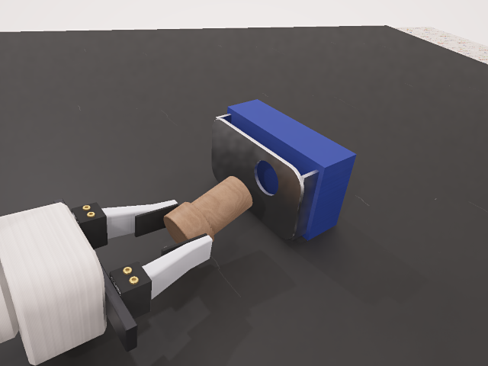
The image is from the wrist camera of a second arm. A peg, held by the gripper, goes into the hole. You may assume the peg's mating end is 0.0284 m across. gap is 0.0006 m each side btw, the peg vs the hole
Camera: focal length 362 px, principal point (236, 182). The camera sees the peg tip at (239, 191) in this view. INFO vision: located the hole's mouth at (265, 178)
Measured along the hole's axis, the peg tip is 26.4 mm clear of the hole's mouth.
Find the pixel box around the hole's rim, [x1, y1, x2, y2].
[254, 160, 278, 195]
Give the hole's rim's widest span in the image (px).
37 px
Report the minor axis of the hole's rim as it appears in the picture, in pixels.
21 px
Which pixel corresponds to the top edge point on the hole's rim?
(259, 161)
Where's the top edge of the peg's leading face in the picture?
(229, 176)
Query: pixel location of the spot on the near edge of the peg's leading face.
(247, 189)
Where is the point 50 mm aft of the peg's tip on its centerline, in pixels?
(188, 229)
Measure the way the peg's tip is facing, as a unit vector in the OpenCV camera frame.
[0.73, -0.52, 0.44]
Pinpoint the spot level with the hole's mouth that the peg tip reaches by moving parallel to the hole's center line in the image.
(265, 181)
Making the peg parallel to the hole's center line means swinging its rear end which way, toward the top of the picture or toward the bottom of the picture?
up
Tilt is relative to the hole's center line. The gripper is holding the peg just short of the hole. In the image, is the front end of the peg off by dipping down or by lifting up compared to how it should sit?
up
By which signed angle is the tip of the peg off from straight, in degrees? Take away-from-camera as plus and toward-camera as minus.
-4°
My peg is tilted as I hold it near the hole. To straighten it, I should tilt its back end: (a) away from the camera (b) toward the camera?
b
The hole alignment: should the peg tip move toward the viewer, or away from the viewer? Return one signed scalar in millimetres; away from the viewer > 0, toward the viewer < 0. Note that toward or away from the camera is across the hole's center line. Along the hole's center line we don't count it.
-1.9
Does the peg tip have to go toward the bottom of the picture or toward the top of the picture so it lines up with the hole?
up
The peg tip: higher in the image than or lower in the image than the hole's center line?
lower
